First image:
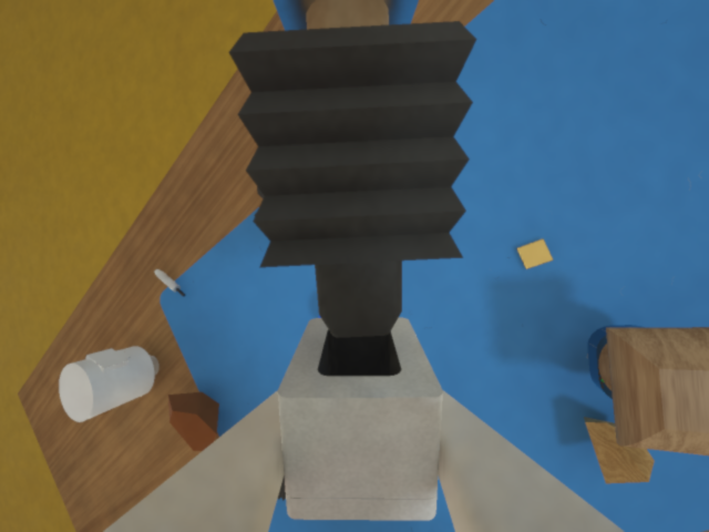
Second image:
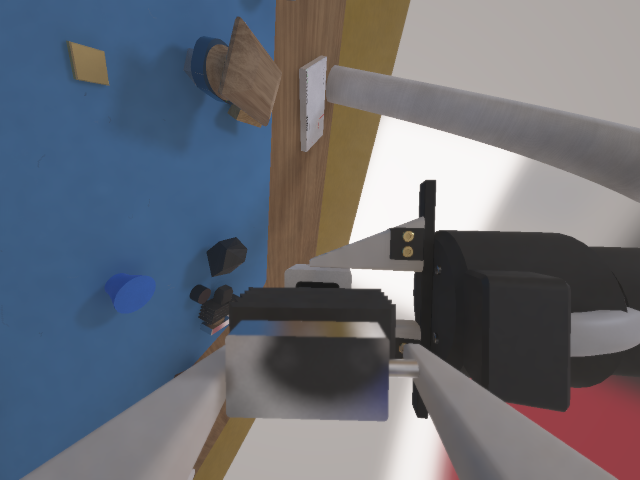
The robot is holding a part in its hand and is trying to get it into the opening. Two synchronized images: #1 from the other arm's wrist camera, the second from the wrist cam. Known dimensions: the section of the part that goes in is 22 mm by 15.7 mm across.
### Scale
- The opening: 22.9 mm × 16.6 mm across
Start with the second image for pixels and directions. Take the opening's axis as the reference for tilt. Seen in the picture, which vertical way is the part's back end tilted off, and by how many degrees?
Down, 1.9°
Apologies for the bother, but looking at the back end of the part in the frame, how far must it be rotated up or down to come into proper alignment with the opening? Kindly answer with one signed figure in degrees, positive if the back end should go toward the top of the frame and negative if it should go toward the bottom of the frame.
+1.9°
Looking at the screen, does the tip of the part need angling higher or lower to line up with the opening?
Lower
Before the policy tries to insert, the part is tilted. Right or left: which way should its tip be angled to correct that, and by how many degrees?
Right, 3.8 degrees
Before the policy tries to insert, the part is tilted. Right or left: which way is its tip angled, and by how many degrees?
Left, 3.8 degrees
